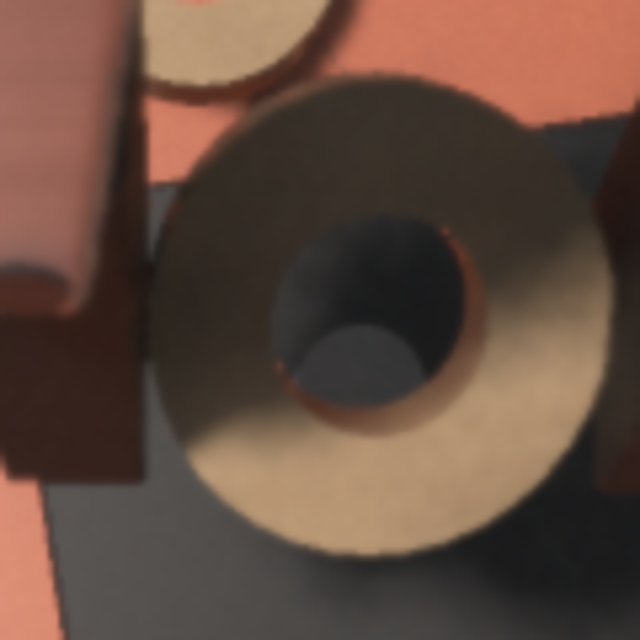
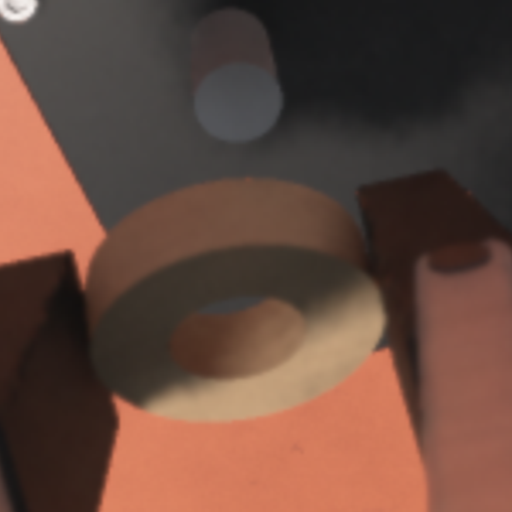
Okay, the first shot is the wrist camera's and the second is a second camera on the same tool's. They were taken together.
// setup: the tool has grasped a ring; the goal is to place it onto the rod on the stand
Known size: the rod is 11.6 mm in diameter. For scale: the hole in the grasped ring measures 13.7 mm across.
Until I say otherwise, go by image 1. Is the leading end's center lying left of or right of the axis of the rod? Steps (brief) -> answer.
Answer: Leading end at (364, 305), rod at (360, 392)
Gap along the axis ≈ 40.6 mm
Pushed straight on, it lands at (314, 382)
Its miss has a component of 46.2 px left
Scale that way ≈ 11.35 px/mm
Offset = 46.2 / 11.35 = 4.1 mm
Answer: Left
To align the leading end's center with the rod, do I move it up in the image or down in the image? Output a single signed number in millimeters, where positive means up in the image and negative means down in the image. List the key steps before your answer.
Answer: Leading end at (364, 305), rod at (360, 392)
Gap along the axis ≈ 40.6 mm
Pushed straight on, it lands at (314, 382)
Its miss has a component of 10.4 px up in the image
Scale that way ≈ 11.62 px/mm
Offset = 10.4 / 11.62 = 0.9 mm
Answer: -0.9
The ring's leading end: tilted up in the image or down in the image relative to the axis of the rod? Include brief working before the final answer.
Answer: Leading end at (364, 305)
10 mm back along its center line: (383, 332)
If it were straight, that would be at (382, 279)
The difference has a component of 52.3 px down in the image
At about 16.57 px/mm, that's 52.3 / 16.57 = 3.2 mm
Its tail end leans asin(3.2 / 10) = 19° that way, so its leading end points up in the image
Answer: Up
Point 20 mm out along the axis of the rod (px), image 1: (388, 361)
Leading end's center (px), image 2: (225, 273)
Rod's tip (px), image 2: (238, 103)
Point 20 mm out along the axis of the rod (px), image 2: (250, 175)
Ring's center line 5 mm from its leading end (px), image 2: (233, 312)
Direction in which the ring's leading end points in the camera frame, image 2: [-0.11, -0.72, 0.69]
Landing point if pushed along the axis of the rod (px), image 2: (206, 104)
